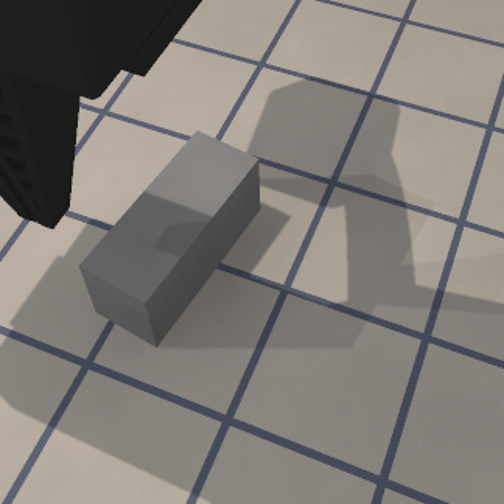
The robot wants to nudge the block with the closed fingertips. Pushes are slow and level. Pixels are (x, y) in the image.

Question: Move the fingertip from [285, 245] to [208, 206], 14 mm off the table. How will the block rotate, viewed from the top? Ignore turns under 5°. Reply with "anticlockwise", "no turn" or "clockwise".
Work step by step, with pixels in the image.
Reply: In the image, it goes mostly left.
The center of mass is at [177, 235].
The push's line passes above the center of mass.
Pushing left, above the center of mass, turns it counterclockwise.
Answer: anticlockwise
